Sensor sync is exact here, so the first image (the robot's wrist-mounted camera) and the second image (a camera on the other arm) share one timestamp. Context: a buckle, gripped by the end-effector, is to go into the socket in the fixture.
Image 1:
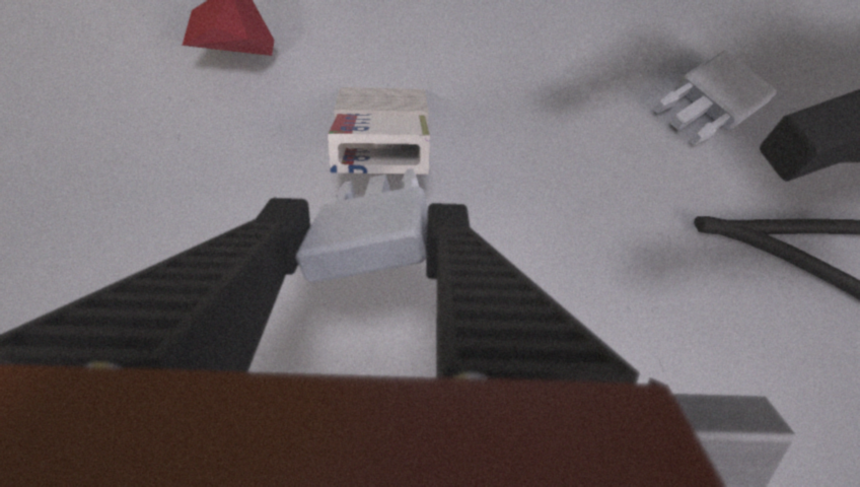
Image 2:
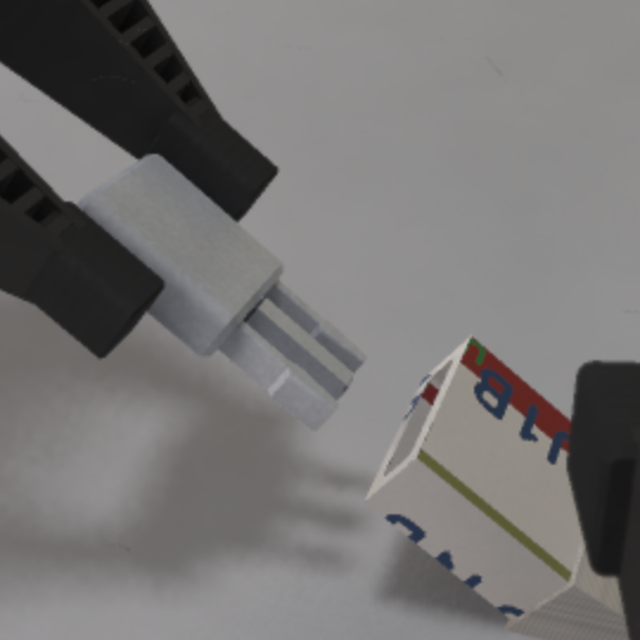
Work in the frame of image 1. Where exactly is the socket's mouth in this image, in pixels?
(379, 154)
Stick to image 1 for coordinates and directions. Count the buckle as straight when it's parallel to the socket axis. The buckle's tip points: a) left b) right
b
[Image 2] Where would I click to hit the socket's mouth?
(419, 415)
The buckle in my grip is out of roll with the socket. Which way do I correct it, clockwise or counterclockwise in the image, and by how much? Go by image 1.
Clockwise, by 14°.
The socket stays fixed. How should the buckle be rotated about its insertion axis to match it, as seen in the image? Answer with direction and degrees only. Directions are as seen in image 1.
clockwise 14 degrees
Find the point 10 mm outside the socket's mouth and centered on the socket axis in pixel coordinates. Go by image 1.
(378, 165)
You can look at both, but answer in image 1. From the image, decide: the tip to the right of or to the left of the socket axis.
Right
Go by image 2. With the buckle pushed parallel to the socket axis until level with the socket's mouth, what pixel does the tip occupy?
(396, 437)
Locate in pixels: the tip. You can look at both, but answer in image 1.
(380, 183)
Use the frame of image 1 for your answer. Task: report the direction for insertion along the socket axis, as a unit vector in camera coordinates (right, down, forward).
[-0.07, -0.46, 0.89]
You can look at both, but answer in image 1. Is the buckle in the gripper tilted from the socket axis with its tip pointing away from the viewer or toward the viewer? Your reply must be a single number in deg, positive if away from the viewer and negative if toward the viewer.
-2
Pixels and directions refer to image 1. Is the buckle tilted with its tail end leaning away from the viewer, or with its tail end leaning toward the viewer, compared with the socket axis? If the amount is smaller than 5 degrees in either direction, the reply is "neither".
neither
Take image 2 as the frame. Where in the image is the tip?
(342, 393)
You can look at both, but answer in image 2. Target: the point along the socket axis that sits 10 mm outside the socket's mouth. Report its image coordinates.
(361, 367)
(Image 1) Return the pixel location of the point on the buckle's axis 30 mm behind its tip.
(366, 235)
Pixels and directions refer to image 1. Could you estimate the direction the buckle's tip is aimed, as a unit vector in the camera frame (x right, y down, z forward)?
[0.01, -0.48, 0.88]
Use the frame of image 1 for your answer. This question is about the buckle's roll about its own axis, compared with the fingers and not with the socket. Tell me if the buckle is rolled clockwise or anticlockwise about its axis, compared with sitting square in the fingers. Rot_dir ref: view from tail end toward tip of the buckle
Anticlockwise
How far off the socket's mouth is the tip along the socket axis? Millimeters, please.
9 mm
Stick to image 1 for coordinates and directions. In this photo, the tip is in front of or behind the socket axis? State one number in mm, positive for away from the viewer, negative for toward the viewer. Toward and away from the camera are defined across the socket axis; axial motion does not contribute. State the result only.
+5
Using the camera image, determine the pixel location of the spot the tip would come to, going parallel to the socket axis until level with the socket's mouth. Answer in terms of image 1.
(381, 171)
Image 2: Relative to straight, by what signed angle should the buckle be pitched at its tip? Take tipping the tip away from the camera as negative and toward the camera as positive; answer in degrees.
-4°
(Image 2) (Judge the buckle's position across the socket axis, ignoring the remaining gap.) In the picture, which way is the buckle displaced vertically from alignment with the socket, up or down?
Down
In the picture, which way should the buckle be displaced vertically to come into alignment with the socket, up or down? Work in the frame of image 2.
Up
